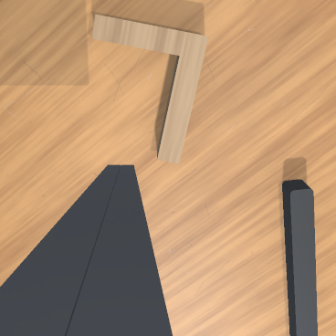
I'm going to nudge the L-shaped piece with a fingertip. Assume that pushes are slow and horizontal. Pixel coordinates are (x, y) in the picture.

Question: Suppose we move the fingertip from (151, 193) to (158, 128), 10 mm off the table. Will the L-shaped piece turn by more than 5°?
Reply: No.
